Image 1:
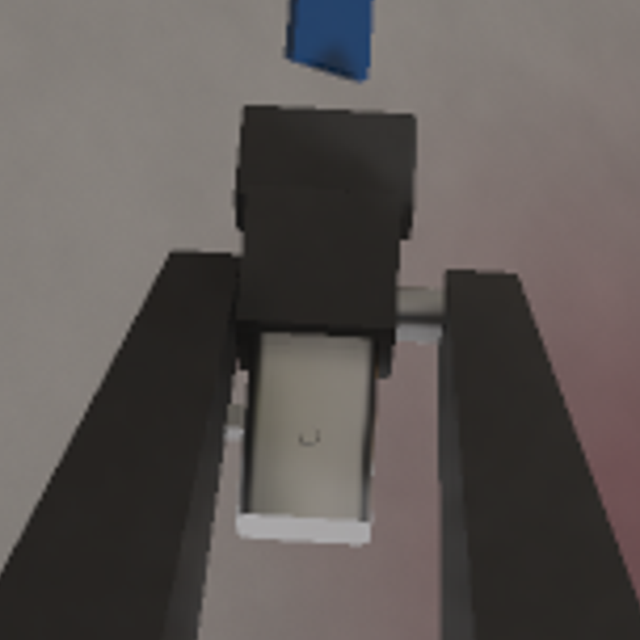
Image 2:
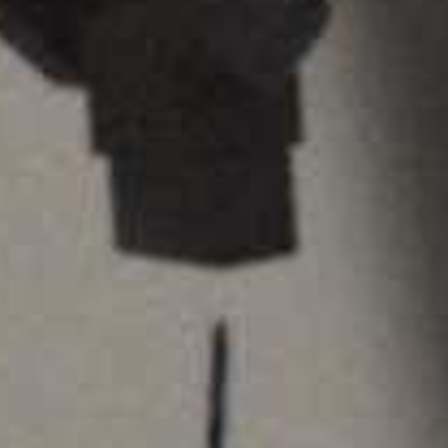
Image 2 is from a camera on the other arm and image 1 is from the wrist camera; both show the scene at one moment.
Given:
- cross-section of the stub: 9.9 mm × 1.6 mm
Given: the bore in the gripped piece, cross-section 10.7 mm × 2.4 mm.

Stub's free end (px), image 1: (326, 71)
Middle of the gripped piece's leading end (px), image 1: (329, 128)
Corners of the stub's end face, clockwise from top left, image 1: (284, 61), (293, 57), (368, 82), (359, 85)
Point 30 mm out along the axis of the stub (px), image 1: (304, 369)
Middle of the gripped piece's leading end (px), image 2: (204, 254)
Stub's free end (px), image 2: (220, 325)
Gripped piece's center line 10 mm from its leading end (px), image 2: (196, 146)
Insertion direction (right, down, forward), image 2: [-0.04, 1.00, -0.04]
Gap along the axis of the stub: 6.5 mm
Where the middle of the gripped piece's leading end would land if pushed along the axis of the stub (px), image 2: (201, 325)
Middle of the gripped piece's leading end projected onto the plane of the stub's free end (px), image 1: (333, 66)

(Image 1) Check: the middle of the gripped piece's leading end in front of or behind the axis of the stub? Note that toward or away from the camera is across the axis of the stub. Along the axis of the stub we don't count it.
In front

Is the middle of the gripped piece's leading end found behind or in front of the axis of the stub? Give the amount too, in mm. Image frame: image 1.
In front, 1.7 mm

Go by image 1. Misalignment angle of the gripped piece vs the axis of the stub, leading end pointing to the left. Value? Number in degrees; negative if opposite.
0

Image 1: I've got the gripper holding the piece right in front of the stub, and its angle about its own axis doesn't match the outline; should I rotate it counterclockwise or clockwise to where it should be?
Rotate it 37° clockwise.

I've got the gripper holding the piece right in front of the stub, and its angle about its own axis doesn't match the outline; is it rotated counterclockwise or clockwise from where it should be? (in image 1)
It's rotated 37° counterclockwise from where it should be.

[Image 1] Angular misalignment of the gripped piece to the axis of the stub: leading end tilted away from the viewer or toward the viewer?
Away

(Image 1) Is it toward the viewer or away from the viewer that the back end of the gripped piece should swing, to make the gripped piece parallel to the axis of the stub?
Away

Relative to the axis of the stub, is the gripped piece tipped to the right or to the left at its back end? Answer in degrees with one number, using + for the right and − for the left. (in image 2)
-7

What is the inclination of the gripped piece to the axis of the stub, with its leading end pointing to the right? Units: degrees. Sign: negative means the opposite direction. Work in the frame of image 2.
7
